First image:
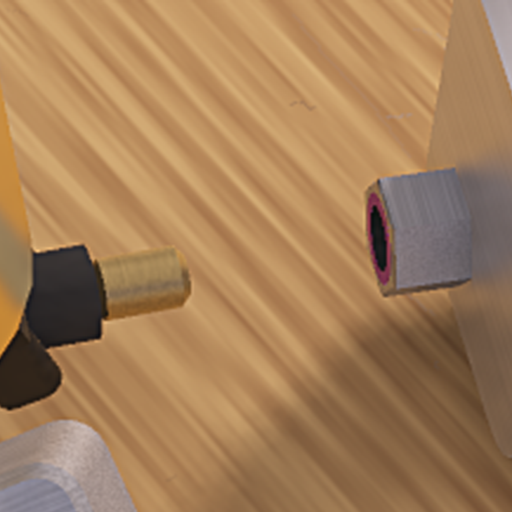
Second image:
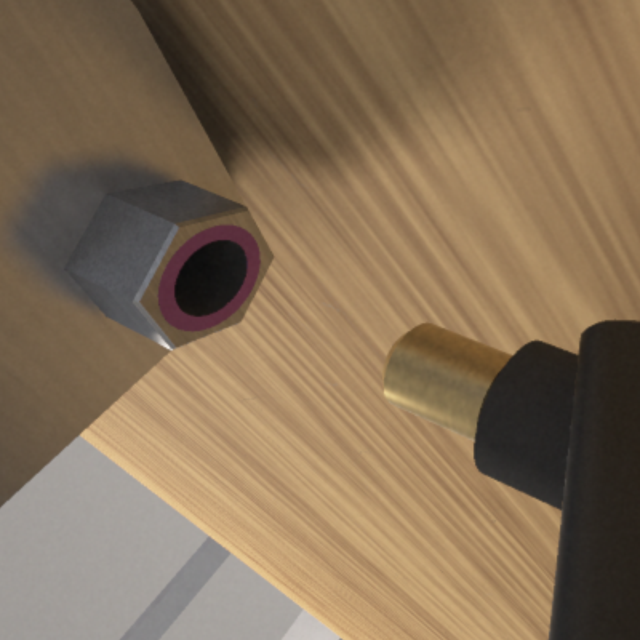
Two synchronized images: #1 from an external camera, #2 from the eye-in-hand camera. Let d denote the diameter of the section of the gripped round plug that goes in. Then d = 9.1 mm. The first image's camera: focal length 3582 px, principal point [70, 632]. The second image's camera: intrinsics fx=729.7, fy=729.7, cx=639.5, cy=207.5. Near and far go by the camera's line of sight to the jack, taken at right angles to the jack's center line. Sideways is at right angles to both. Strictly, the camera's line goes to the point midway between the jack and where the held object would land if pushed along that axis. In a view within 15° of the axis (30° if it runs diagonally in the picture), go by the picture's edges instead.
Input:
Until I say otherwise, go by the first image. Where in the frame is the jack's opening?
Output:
[378, 238]
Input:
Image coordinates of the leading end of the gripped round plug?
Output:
[185, 274]
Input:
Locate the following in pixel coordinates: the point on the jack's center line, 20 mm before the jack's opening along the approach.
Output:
[244, 257]
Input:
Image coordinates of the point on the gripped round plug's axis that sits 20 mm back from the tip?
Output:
[50, 299]
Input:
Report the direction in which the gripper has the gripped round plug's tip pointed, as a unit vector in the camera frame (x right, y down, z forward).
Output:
[0.97, -0.19, 0.14]
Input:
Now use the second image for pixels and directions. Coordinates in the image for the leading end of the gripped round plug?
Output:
[403, 359]
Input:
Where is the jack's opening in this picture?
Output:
[212, 278]
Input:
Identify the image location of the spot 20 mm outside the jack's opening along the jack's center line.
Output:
[341, 337]
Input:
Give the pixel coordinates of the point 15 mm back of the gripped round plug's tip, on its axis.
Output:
[523, 410]
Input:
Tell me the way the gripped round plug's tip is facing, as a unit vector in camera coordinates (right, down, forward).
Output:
[-0.91, -0.27, 0.33]
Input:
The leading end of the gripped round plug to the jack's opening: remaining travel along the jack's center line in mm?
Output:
29 mm
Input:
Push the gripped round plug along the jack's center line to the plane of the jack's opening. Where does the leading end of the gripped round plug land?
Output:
[206, 269]
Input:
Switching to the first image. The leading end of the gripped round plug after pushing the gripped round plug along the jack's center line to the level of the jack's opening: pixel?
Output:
[381, 246]
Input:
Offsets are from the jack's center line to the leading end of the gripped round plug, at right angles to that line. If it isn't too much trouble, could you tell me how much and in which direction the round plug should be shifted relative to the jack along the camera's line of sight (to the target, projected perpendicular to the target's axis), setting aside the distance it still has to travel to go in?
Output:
1 mm away from the camera
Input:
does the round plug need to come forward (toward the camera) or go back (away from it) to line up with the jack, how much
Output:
back, 1 mm
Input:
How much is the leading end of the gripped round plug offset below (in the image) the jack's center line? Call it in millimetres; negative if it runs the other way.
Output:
1
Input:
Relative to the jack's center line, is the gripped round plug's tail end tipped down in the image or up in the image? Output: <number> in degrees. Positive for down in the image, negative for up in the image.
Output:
2
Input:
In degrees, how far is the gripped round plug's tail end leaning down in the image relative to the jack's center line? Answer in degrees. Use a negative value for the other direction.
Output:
2
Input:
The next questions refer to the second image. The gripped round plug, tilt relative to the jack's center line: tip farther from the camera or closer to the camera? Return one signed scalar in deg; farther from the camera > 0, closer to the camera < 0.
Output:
2
